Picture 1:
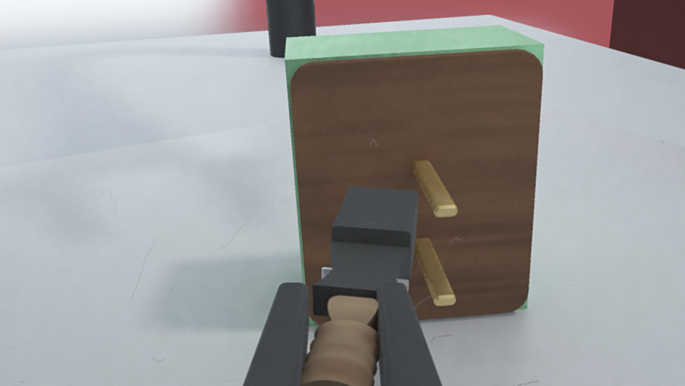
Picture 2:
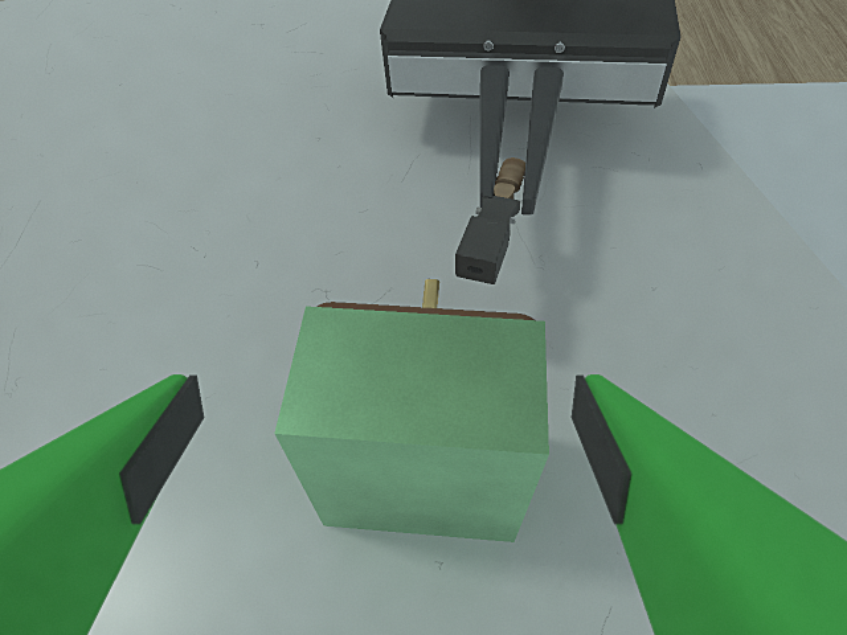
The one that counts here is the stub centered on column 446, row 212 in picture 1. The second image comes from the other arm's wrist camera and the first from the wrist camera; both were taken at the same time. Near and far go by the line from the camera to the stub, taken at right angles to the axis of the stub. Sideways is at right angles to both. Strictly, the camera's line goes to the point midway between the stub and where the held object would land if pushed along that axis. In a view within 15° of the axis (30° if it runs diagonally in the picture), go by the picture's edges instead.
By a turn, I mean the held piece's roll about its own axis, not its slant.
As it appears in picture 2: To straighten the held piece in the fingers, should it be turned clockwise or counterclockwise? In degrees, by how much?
0.0°
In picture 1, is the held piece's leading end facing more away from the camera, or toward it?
Away
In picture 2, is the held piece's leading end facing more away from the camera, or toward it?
Toward
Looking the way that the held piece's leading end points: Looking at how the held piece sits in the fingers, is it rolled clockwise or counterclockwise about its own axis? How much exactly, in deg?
0.0°
